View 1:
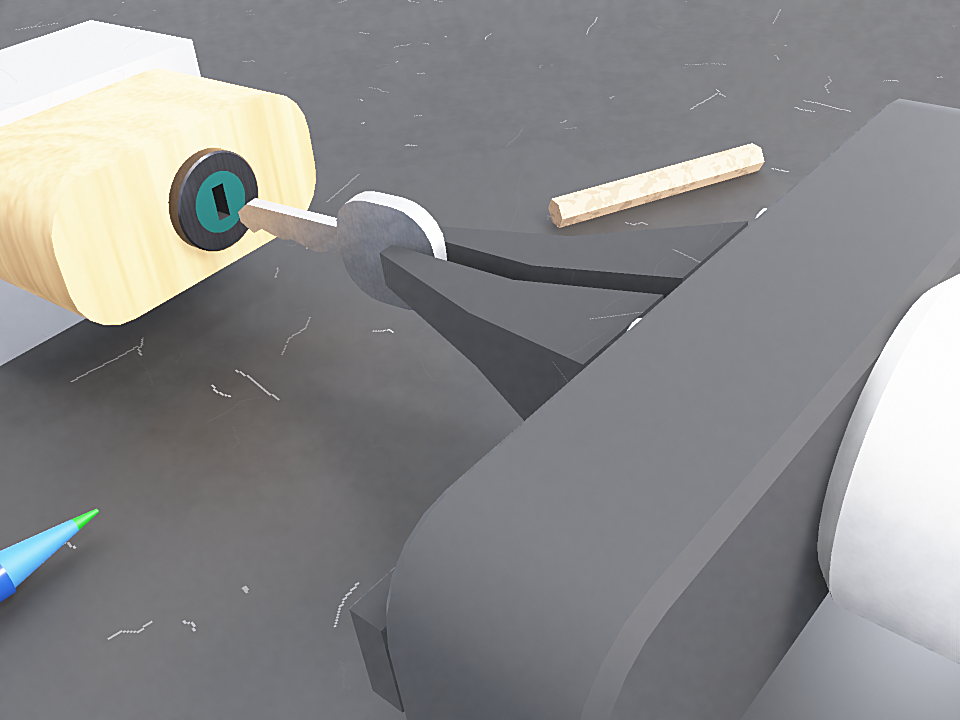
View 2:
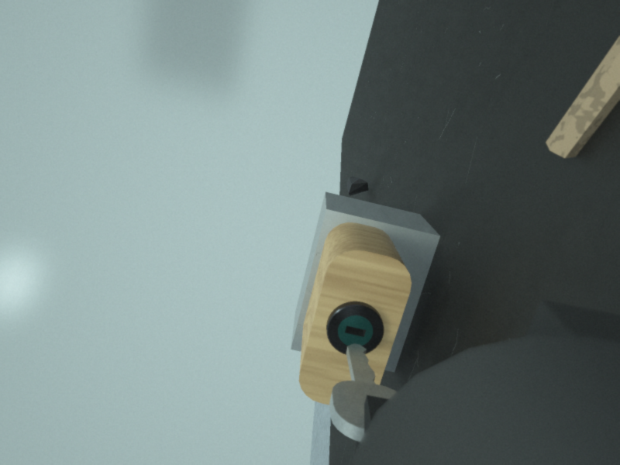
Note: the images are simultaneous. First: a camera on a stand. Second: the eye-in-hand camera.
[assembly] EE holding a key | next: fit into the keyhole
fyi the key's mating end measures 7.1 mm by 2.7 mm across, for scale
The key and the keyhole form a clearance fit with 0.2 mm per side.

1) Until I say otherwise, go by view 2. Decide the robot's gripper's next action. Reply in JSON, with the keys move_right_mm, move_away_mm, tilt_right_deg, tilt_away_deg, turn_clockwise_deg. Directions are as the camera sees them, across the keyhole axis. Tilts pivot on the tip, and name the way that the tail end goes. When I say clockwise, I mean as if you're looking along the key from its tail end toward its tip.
{"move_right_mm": 0.7, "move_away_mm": -1.4, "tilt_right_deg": -3, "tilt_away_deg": 4, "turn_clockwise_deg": 3}
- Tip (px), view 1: (243, 213)
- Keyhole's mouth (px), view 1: (220, 202)
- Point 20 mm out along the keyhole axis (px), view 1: (287, 223)
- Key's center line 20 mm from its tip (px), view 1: (320, 233)
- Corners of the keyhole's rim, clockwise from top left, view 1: (211, 188), (222, 182), (230, 215), (219, 221)
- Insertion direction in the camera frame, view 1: [-0.80, -0.29, 0.52]
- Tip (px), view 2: (355, 347)
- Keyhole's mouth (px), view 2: (355, 331)
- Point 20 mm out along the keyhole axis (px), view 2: (360, 361)
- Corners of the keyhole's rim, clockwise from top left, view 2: (346, 325), (366, 330), (363, 337), (344, 332)
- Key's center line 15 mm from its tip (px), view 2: (361, 368)
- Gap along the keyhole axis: 8.8 mm
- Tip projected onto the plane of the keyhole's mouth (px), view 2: (354, 334)
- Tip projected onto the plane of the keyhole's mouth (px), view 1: (215, 204)
